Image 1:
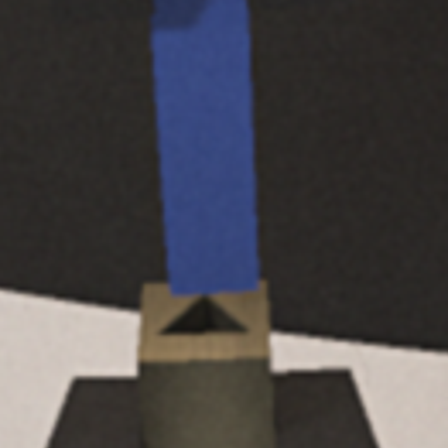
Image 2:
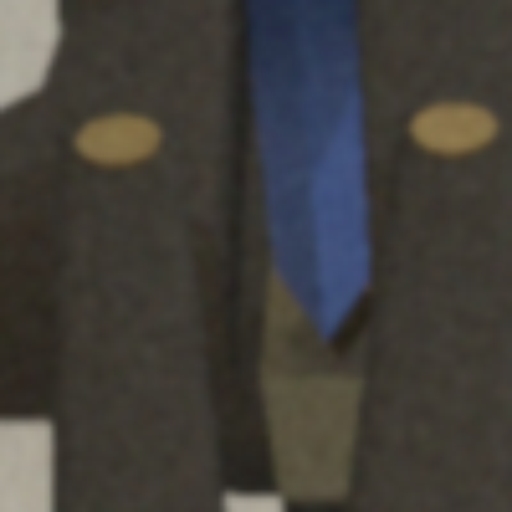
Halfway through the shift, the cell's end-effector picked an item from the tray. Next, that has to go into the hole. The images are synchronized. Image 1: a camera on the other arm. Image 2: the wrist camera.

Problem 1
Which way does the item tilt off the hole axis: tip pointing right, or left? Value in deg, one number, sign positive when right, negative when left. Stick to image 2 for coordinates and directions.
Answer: 0
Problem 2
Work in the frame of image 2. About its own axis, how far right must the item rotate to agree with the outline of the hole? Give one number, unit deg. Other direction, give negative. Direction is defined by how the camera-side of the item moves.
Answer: -3
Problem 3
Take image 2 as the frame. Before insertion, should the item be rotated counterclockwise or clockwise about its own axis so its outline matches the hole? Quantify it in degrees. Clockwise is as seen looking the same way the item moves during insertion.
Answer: 3° clockwise
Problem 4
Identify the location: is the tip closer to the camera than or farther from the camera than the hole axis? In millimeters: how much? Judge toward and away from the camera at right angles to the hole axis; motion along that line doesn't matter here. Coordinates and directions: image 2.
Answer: 1 mm closer
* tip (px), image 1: (213, 280)
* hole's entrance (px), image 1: (204, 319)
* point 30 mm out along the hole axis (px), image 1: (187, 44)
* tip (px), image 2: (326, 293)
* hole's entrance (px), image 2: (341, 310)
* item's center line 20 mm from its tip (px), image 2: (313, 155)
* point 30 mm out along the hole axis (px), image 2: (324, 100)
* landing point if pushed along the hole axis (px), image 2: (328, 317)
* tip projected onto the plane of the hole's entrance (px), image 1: (215, 313)
